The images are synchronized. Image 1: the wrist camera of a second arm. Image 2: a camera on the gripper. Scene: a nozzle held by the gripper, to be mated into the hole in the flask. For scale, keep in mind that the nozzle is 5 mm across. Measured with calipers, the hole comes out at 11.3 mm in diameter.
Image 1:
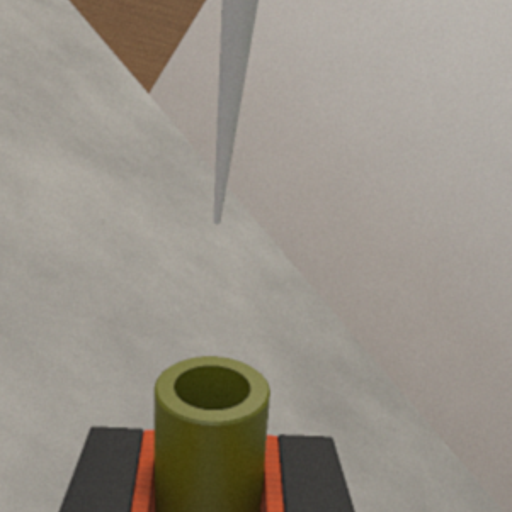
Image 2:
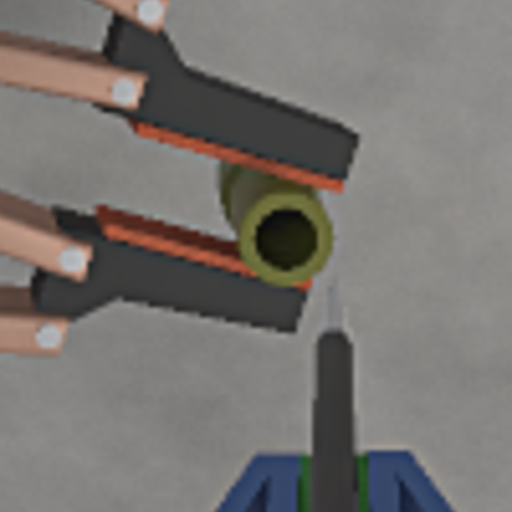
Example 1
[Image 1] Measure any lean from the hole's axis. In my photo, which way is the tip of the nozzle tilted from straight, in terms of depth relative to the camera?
Away from the camera

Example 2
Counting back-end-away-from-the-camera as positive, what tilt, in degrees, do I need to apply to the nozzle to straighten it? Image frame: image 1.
5 degrees

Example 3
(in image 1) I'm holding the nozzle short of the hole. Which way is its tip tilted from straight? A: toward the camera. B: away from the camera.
B

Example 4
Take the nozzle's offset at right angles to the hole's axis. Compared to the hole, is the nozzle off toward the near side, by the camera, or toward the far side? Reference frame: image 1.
Toward the far side, 6.4 mm.

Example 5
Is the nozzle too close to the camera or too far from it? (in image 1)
Too far

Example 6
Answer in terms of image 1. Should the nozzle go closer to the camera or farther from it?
Closer

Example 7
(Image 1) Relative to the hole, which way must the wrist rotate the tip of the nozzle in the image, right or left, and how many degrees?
Right, 3 degrees
